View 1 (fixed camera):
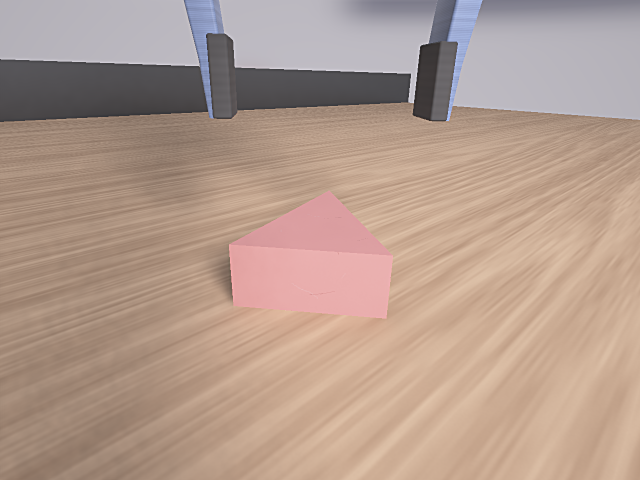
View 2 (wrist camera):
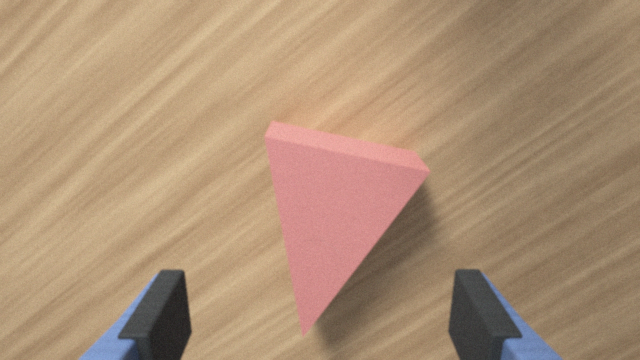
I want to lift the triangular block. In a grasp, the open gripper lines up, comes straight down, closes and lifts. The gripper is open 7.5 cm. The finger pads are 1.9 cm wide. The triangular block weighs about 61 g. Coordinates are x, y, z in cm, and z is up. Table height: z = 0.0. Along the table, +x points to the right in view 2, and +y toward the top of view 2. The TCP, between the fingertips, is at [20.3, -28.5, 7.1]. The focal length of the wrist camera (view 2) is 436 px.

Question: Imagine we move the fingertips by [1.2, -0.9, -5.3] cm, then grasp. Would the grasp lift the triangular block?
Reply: Yes

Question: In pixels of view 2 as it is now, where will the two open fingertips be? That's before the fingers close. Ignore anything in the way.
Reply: [257, 243] and [441, 242]

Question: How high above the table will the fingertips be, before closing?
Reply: 1.8 cm

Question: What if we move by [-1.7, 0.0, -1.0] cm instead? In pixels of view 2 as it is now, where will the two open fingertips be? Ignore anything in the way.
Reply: [141, 283] and [385, 282]

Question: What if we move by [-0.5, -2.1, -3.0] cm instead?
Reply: [203, 302] and [407, 302]
